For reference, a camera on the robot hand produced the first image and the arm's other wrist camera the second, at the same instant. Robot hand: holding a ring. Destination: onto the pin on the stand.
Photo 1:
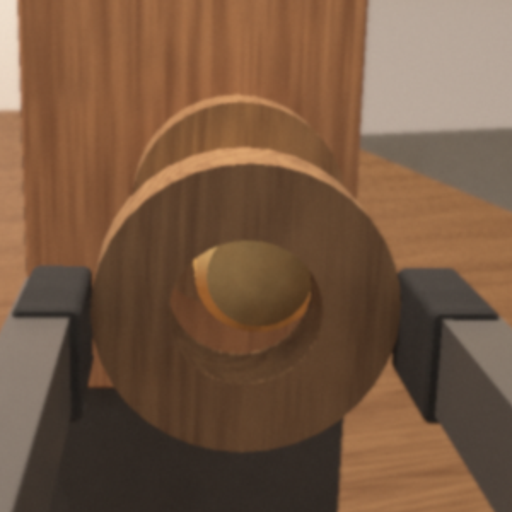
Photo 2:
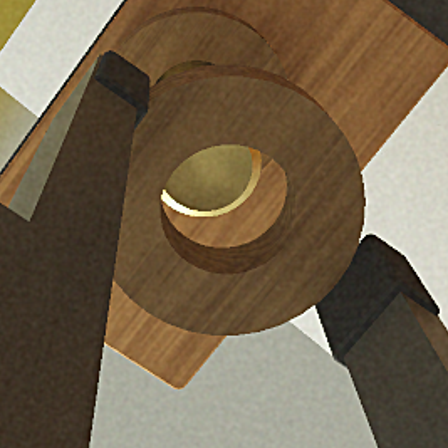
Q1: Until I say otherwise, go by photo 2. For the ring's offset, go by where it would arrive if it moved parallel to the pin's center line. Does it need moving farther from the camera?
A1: No.
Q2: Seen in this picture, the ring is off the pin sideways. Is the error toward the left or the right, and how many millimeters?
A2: Toward the right, 2.8 mm
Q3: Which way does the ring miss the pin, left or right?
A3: right
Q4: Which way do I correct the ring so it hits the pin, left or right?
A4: left
